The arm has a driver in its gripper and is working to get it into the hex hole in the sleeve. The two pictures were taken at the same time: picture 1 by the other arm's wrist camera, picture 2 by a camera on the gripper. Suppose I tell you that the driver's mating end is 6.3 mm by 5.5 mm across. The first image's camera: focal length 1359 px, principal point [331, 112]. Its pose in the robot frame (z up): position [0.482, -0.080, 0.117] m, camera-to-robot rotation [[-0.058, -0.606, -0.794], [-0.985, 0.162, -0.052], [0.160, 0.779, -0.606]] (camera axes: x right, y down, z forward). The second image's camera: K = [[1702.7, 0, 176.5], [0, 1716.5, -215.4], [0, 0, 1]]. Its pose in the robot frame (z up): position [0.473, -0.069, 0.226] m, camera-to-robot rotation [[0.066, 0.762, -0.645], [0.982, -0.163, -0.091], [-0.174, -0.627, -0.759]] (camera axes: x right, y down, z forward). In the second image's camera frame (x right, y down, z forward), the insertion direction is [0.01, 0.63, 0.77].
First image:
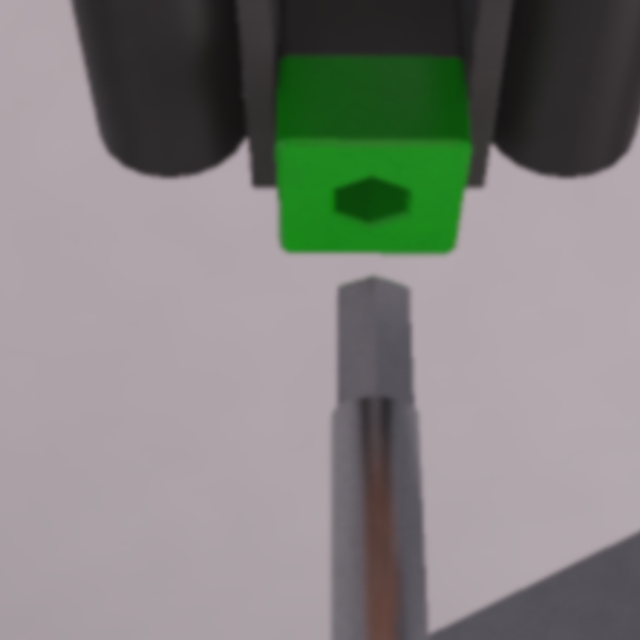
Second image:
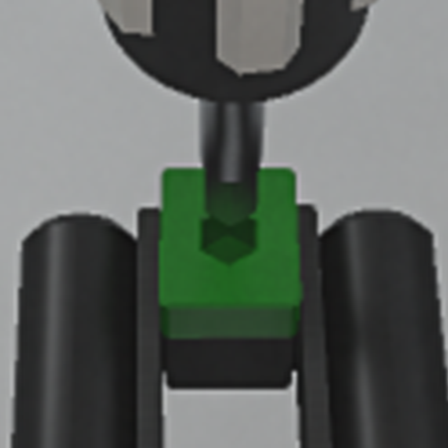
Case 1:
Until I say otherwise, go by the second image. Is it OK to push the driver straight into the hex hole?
Yes. It's lined up and straight, so guide it straight in.
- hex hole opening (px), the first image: [370, 203]
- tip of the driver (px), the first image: [372, 294]
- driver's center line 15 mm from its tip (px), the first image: [376, 483]
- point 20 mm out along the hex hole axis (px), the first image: [375, 439]
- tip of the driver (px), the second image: [230, 199]
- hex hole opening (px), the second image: [229, 233]
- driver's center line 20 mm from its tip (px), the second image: [232, 102]
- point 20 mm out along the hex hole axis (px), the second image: [231, 144]
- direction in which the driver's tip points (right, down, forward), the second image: [0.01, 0.63, 0.77]
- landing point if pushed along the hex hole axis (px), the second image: [229, 234]
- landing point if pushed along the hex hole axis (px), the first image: [370, 203]
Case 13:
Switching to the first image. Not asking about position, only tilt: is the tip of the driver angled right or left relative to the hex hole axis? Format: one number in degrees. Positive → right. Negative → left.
0
